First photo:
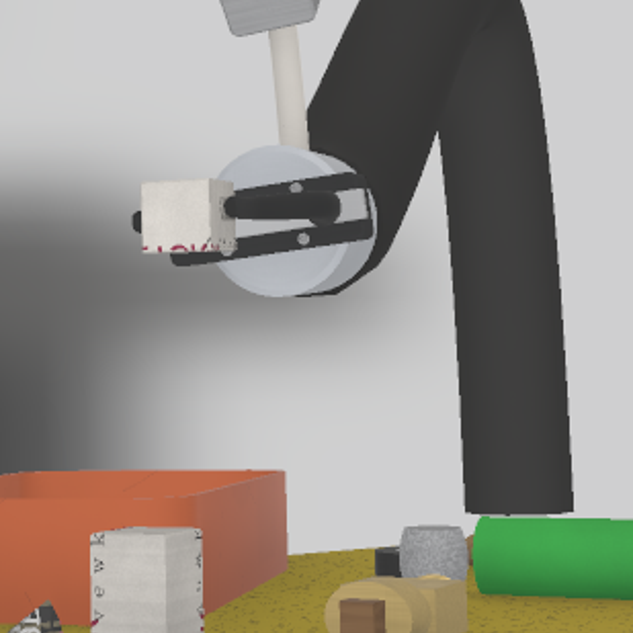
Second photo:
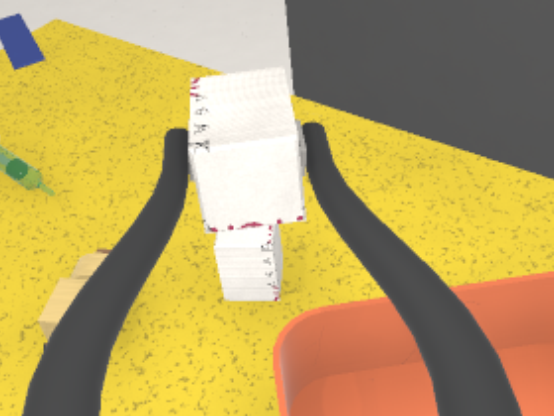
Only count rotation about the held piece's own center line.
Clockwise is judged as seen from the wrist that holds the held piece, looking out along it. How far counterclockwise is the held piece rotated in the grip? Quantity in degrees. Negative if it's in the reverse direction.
6
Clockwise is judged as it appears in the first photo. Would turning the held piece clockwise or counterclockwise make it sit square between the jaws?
counterclockwise
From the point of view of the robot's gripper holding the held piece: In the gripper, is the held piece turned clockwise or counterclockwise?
counterclockwise
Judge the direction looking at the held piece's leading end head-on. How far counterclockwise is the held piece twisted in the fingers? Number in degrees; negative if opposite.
-6
